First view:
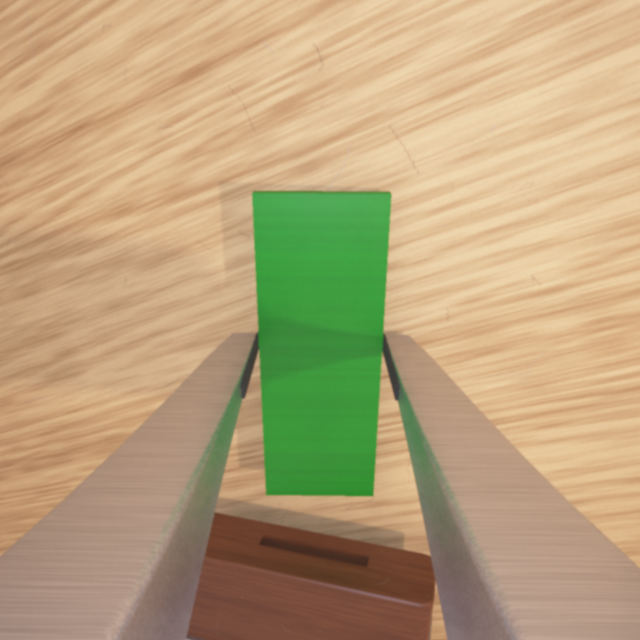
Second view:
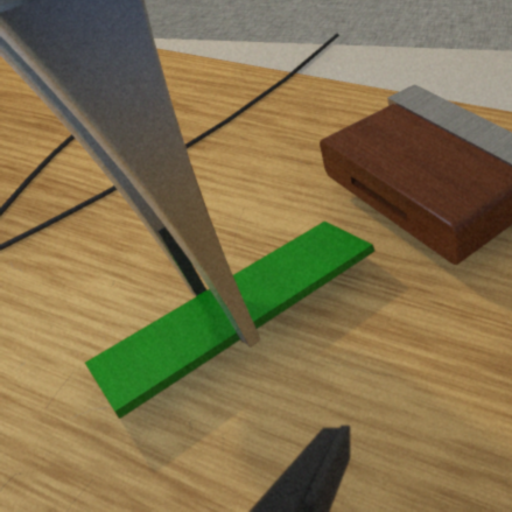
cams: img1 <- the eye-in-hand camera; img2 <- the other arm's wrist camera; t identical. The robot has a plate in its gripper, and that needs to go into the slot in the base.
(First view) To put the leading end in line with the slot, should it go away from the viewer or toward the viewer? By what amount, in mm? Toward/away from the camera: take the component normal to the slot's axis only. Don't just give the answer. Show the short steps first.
The first view: leading end at (319, 493), slot at (313, 550)
The second view: leading end at (349, 235), slot at (377, 198)
Let g be the gap along the axis, d the offset away from the first view's camera, and s the offset to the right in the first view
s ≈ 1.9 mm
In the first view it looks 17.6 mm out along the axis: 0.69 g + 0.72 d - 0.01 s = 17.6
In the second view it looks 6.9 mm across the axis (down is positive): 0.87 d - 0.49 s = 6.9
Solving: g = 16.1 mm, d = 9.0 mm
Final answer: Toward, 9.0 mm

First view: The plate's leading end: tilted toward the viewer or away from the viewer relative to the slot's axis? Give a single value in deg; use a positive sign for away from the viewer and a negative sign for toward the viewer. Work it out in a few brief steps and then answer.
If it were straight, the plate would be seen about 49° from end-on
It's seen about 49° from end-on
Its rear end leans 49 - 49 = 0°
Final answer: 0

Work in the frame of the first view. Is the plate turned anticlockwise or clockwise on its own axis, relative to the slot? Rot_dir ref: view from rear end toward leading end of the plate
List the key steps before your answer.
Across its leading end, its midline runs from (266, 492) to (373, 493)
Matched to the slot, that would run from (269, 483) to (372, 502)
So it's rolled about 14° anticlockwise
Final answer: Anticlockwise

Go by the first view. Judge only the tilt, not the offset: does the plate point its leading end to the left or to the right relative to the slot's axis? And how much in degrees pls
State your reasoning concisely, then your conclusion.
Leading end at (319, 493)
50 mm back along its center line: (320, 356)
If it were straight, that would be at (321, 356)
The difference has a component of 0.4 px to the left
At about 3.47 px/mm, that's 0.4 / 3.47 = 0.1 mm
Its rear end leans asin(0.1 / 50) = 0° that way
Final answer: 0 degrees

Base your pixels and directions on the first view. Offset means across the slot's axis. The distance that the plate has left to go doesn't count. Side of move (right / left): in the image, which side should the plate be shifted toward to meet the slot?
Left

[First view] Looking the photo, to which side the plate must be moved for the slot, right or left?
Left
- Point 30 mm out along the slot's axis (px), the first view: (313, 477)
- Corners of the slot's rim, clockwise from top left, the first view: (263, 534), (369, 556), (367, 567), (258, 544)
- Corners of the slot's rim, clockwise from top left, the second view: (350, 175), (406, 213), (407, 222), (351, 183)
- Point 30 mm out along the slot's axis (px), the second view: (315, 235)
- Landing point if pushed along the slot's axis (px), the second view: (380, 215)
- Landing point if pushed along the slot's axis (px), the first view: (319, 530)
